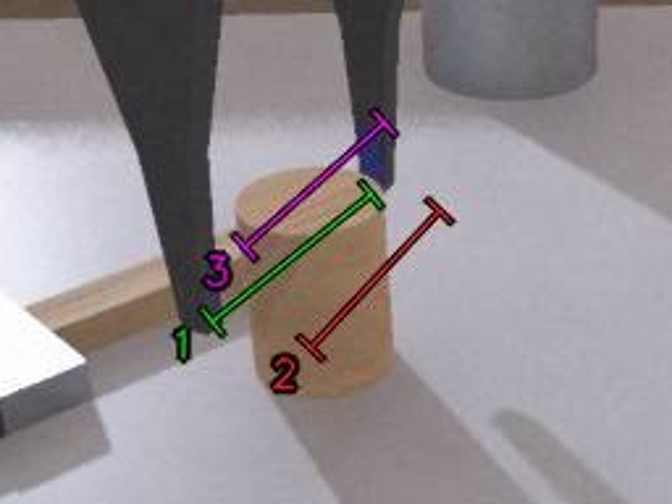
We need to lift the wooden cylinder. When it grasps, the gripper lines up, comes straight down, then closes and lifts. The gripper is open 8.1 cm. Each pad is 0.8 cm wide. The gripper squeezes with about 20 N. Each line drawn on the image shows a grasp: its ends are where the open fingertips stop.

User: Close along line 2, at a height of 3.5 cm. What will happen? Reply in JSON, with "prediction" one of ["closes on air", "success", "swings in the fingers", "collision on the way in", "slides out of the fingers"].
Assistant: {"prediction": "slides out of the fingers"}
